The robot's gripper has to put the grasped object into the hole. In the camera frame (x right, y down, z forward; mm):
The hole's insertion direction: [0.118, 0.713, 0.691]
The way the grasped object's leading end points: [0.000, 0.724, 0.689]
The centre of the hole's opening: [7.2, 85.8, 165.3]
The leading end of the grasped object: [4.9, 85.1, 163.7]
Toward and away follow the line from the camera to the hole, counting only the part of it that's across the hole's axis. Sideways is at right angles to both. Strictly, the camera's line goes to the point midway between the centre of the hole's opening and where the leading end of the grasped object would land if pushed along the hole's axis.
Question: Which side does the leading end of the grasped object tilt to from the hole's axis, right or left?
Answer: Left
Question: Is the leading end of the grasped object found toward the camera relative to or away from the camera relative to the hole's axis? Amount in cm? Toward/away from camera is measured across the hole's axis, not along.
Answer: Toward, 0.02 cm
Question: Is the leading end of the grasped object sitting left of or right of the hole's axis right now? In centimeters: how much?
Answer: Left, 0.22 cm
